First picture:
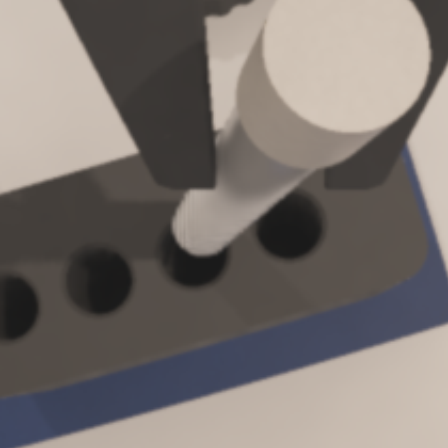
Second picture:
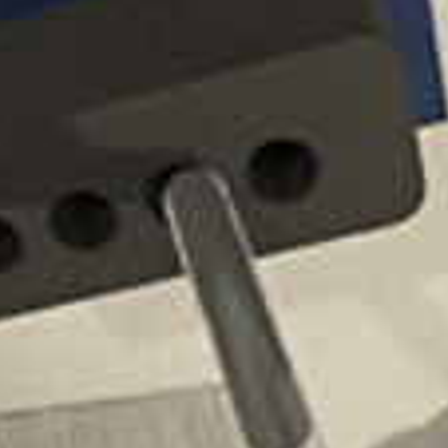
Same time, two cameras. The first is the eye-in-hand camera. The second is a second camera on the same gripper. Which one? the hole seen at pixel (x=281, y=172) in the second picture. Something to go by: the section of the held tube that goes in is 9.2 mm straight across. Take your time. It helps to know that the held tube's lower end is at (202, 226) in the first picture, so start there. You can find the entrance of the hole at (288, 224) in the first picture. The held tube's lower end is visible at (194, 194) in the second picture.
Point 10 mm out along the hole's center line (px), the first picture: (290, 217)
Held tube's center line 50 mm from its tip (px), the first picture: (243, 175)
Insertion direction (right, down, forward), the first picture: [0.00, 0.15, 0.99]
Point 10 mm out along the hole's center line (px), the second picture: (286, 205)
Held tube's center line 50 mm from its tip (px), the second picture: (265, 395)
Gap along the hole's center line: 5 mm
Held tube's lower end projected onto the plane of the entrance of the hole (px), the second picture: (193, 177)
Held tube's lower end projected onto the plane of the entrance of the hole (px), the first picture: (204, 229)
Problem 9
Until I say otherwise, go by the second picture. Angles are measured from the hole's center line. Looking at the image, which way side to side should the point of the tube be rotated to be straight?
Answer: Right
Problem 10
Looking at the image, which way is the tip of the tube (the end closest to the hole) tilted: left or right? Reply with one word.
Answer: left
